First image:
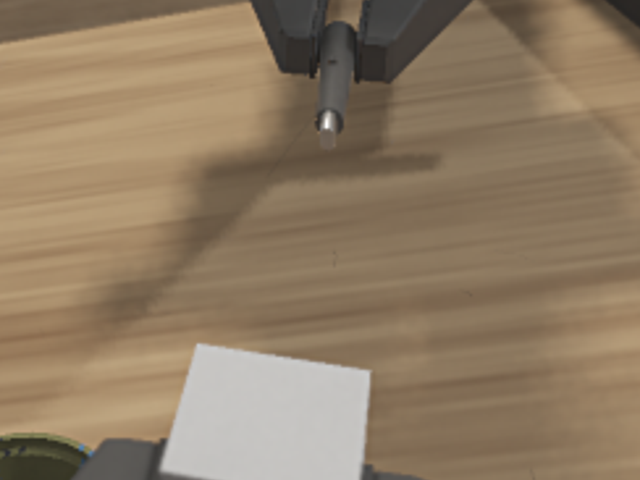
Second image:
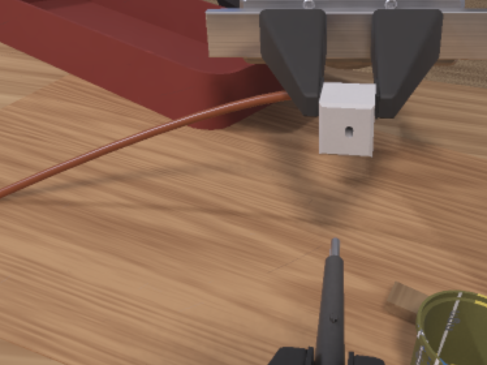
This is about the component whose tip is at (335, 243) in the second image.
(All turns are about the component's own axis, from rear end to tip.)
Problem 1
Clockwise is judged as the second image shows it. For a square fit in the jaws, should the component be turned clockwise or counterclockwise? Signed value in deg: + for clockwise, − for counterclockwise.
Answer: -9
